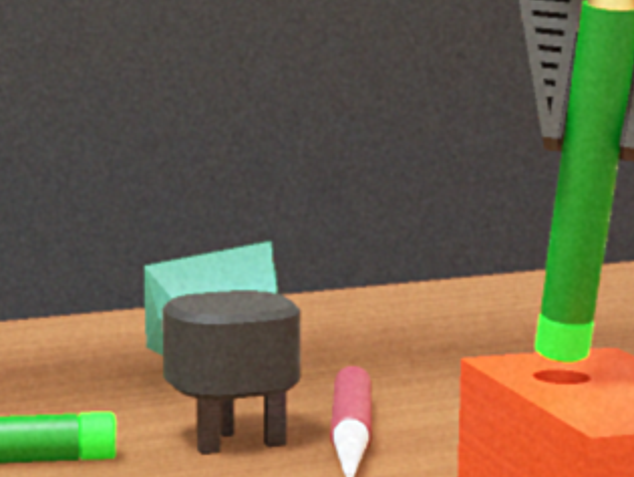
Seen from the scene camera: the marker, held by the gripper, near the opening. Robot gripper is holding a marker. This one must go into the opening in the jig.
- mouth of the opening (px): [561, 376]
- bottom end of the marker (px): [561, 353]
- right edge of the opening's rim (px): [591, 378]
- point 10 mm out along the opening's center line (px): [563, 341]
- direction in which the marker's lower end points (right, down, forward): [-0.05, 0.93, 0.37]
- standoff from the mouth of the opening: 7.2 mm
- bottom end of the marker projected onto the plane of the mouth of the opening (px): [560, 379]
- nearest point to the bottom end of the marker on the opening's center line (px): [562, 351]
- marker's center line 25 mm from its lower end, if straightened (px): [565, 262]
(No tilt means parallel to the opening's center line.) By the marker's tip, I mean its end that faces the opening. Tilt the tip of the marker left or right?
Right
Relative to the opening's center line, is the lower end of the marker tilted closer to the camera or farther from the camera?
farther
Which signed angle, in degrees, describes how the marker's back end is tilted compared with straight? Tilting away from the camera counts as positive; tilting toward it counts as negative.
-9°
